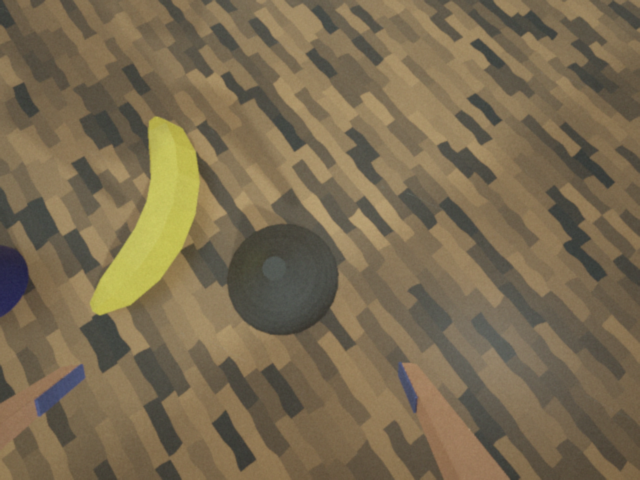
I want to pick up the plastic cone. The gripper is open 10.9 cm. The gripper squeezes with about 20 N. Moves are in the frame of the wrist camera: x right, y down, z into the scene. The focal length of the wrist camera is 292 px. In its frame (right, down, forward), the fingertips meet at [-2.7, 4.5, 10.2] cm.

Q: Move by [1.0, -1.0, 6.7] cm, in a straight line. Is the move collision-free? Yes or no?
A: Yes
